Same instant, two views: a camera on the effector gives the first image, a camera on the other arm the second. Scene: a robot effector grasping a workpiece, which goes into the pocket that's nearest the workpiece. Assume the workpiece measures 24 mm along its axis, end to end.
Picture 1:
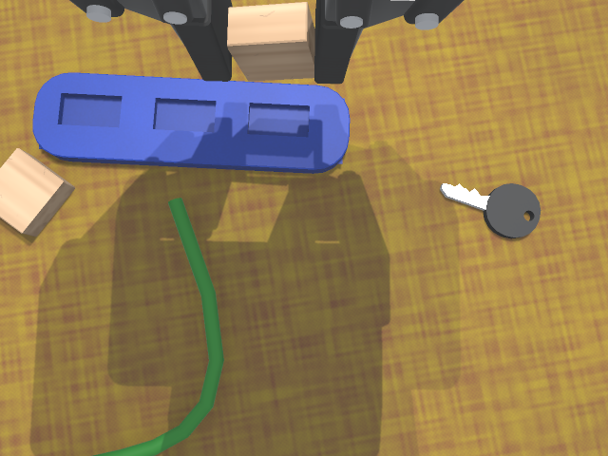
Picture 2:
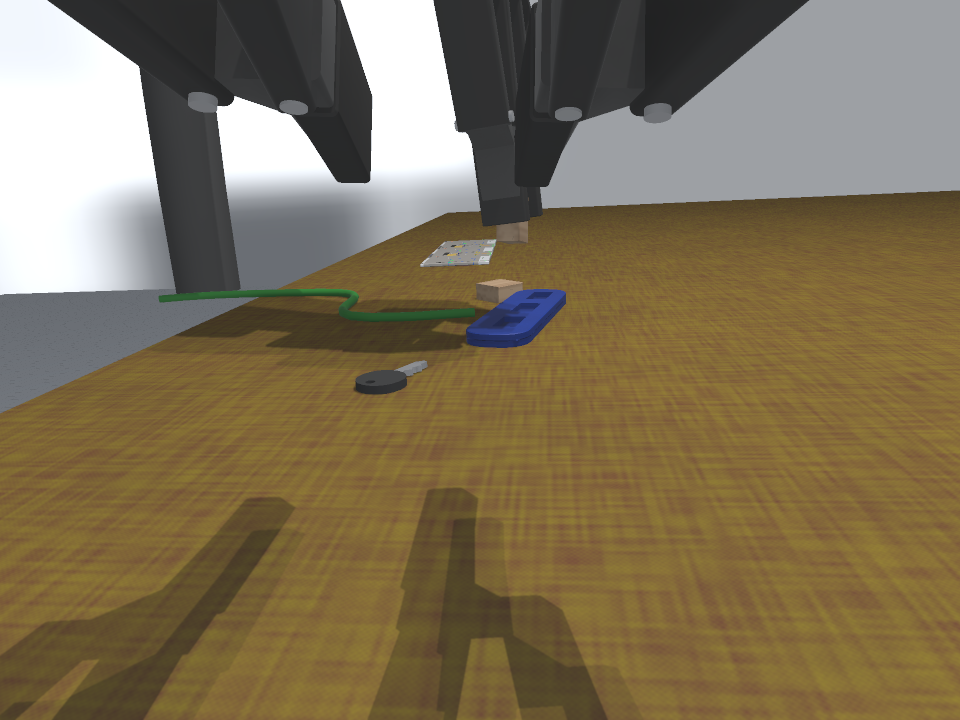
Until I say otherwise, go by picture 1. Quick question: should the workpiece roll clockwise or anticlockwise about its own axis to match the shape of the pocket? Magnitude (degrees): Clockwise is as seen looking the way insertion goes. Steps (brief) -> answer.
Across its lower end, its midline runs from [249, 64] to [318, 61]
Matched to the pocket, that would run from [249, 63] to [318, 62]
So it's rolled about 2° anticlockwise
=> Clockwise, 2°
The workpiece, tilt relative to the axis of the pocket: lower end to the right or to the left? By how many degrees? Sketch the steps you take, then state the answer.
Lower end at [283, 63]
20 mm back along its center line: [269, 30]
If it were straight, that would be at [282, 30]
The difference has a component of 13.2 px to the left
At about 3.76 px/mm, that's 13.2 / 3.76 = 3.5 mm
Its upper end leans asin(3.5 / 20) = 10° that way, so its lower end points to the right
=> Right, 10°
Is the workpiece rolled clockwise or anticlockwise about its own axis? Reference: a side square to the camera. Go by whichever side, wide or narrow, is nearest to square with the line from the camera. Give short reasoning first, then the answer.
Across its lower end, its midline runs from [249, 64] to [318, 61]
Square to the camera, that would run from [251, 77] to [315, 47]
So it's rolled about 23° clockwise
=> Clockwise
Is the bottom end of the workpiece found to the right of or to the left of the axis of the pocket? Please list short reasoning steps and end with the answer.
Lower end at [283, 63], pocket at [278, 119]
Gap along the axis ≈ 41.1 mm
Pushed straight in, it lands at [285, 110]
Its miss has a component of 7.0 px to the right
Scale that way ≈ 2.65 px/mm
Offset = 7.0 / 2.65 = 2.6 mm
=> Right
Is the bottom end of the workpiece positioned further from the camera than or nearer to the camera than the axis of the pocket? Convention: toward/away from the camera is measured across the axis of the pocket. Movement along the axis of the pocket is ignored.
Further
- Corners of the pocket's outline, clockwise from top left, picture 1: [249, 102], [309, 105], [308, 137], [247, 134]
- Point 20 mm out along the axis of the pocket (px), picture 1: [277, 100]
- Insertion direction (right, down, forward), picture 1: [-0.02, 0.13, 0.99]
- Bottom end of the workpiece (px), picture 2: [512, 242]
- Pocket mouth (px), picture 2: [509, 321]
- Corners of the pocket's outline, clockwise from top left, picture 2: [491, 326], [504, 316], [526, 316], [515, 326]
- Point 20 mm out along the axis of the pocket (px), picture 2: [508, 283]
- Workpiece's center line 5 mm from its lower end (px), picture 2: [512, 232]
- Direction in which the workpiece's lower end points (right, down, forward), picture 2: [0.00, 0.99, 0.12]
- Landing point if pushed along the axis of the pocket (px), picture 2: [515, 322]
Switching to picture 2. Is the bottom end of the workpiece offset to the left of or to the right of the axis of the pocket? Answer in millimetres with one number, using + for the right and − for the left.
3.0
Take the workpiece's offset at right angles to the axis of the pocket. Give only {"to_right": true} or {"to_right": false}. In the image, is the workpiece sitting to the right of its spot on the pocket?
{"to_right": true}
